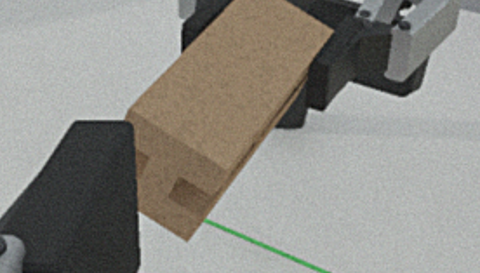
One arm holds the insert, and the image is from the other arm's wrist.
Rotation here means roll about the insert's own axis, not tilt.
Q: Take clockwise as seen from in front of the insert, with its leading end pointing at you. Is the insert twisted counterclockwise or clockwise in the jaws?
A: clockwise
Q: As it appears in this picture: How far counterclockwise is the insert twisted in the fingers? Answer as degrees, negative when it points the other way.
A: -19.7
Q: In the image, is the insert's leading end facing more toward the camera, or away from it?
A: toward
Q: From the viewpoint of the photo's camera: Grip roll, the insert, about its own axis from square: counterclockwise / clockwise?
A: clockwise
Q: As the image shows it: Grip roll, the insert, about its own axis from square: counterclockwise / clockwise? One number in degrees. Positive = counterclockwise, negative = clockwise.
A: -19.7
